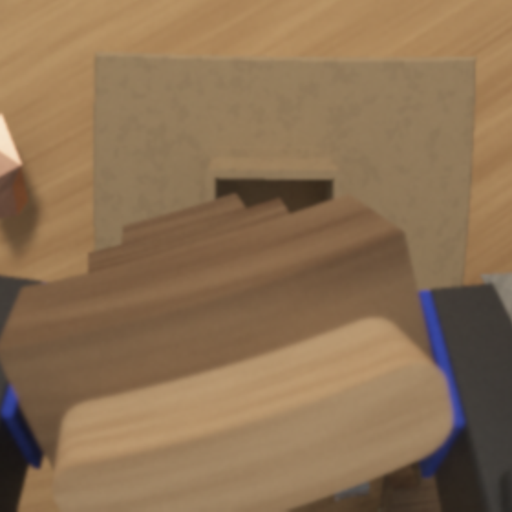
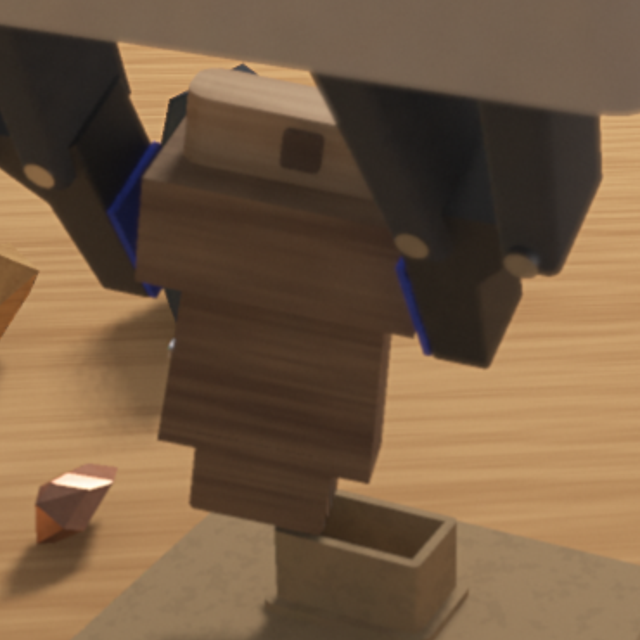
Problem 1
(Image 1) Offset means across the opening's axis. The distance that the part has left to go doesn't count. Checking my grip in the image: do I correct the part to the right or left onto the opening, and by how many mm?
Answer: Right, 16 mm
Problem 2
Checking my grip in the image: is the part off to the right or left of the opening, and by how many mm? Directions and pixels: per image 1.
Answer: Left, 16 mm
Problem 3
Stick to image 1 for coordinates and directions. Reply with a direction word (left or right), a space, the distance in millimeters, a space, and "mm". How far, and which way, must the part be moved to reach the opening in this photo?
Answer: right 16 mm
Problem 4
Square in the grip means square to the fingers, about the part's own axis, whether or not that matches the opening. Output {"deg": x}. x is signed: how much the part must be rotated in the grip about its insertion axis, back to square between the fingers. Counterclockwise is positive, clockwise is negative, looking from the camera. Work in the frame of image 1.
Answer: {"deg": -17}
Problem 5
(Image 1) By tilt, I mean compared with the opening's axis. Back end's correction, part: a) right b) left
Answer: b
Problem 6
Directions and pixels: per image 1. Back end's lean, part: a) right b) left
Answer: a
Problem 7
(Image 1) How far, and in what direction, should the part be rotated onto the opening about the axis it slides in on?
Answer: 17 degrees clockwise
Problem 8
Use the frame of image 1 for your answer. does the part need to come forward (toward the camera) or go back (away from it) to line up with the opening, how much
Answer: forward, 5 mm
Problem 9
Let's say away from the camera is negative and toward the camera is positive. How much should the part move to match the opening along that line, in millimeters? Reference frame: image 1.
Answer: +5 mm
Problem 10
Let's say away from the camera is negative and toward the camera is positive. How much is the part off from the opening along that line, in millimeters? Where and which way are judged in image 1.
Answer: -5 mm
